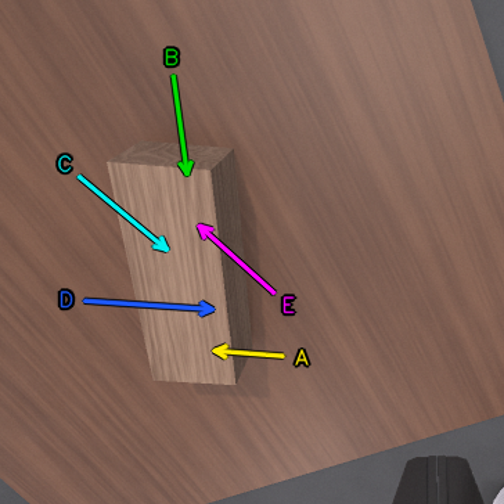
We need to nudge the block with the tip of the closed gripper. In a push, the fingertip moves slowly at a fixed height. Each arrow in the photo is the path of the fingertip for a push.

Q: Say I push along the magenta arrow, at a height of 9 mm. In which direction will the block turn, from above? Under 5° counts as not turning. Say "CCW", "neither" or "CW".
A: CCW
